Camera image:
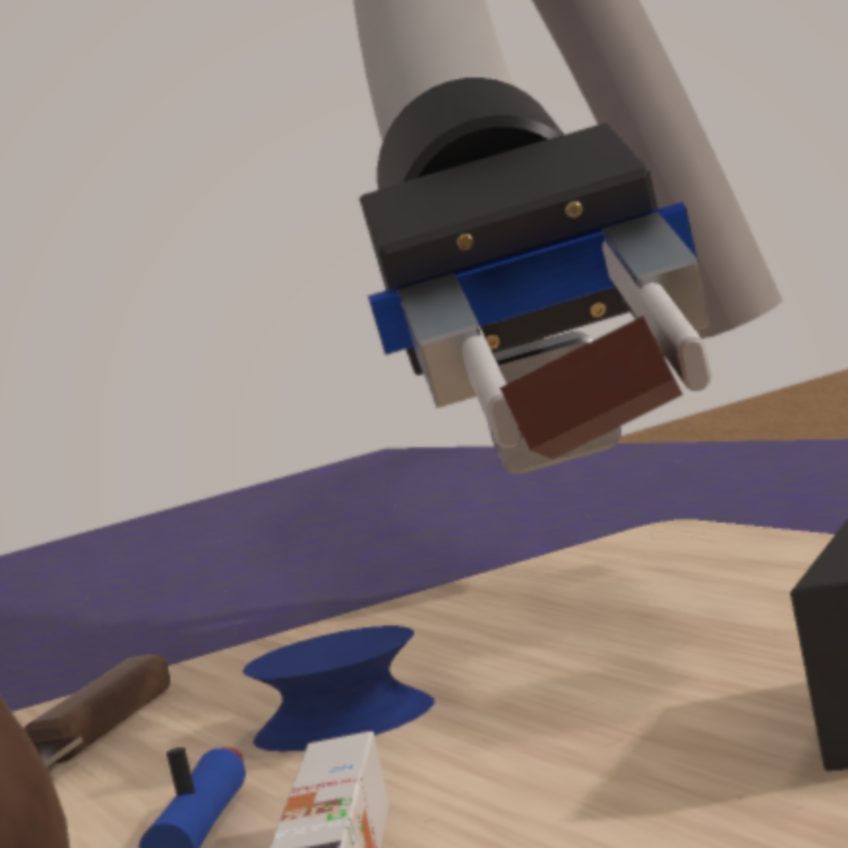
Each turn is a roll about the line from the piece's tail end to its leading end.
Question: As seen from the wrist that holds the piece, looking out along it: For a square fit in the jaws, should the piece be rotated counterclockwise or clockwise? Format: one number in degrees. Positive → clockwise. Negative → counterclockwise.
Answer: -9
